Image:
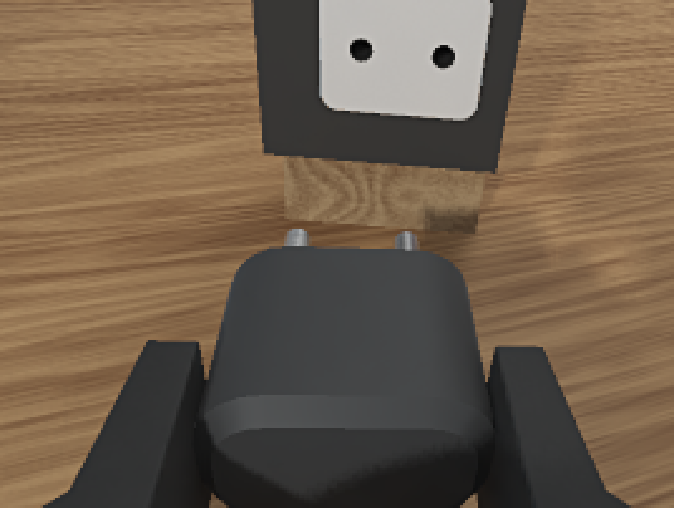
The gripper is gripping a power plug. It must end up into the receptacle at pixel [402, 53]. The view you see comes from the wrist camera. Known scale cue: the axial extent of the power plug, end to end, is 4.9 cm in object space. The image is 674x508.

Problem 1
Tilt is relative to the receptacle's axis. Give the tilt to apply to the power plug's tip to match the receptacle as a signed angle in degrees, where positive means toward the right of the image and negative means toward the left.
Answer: +5°
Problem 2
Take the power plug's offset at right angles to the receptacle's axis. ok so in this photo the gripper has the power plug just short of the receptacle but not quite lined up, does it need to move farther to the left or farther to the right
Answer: farther to the right
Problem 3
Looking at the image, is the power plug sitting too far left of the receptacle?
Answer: Yes
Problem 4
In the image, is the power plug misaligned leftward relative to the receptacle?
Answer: Yes
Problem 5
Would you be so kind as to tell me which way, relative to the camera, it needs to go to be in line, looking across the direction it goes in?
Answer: Toward the camera
